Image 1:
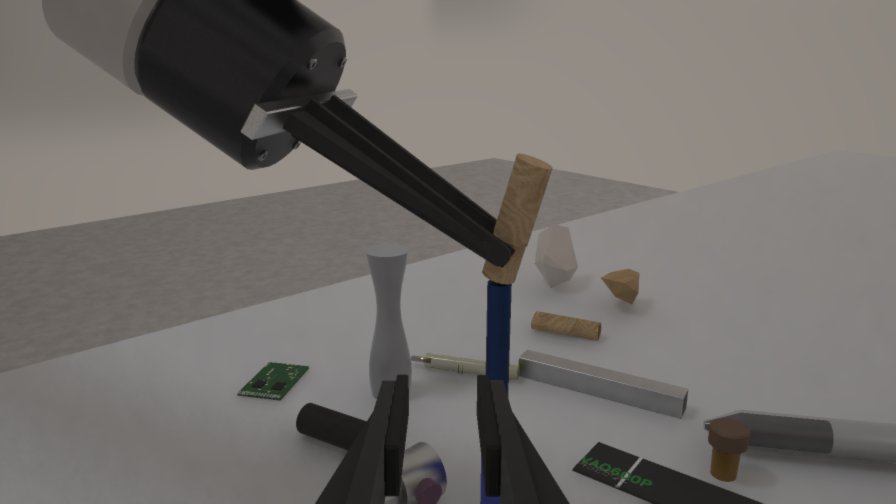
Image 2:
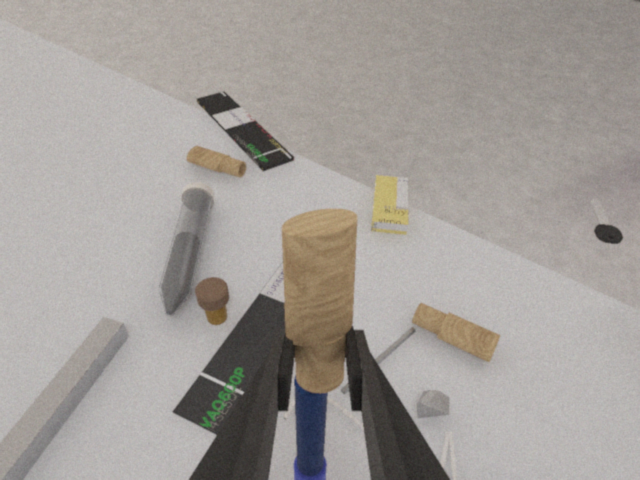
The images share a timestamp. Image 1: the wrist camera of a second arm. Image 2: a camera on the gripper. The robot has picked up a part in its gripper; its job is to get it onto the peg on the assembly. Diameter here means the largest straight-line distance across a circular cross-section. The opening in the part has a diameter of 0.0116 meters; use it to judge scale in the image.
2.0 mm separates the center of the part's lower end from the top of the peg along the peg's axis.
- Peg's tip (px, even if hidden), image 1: (499, 279)
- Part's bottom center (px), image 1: (498, 276)
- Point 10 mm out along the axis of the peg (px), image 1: (500, 257)
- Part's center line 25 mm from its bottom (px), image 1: (514, 223)
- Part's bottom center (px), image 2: (319, 375)
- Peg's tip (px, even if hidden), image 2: (311, 377)
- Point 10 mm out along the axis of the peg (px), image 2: (311, 360)
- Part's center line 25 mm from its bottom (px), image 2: (320, 309)
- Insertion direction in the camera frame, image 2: [-0.03, 0.72, 0.69]
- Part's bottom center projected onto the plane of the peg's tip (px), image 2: (319, 378)
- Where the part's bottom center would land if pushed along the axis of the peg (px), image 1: (498, 281)
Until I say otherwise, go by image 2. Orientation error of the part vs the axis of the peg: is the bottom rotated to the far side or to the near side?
Near side
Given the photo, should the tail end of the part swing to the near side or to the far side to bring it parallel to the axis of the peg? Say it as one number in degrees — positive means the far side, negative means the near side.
-15
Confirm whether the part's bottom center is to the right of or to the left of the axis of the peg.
Right
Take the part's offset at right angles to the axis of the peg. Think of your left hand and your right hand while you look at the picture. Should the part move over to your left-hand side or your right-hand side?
It should move over to the left-hand side.
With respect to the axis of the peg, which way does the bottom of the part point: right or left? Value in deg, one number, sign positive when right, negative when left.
1
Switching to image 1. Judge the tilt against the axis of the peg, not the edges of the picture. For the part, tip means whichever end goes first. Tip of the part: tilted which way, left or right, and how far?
15° to the left
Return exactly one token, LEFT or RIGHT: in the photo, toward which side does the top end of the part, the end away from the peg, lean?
RIGHT
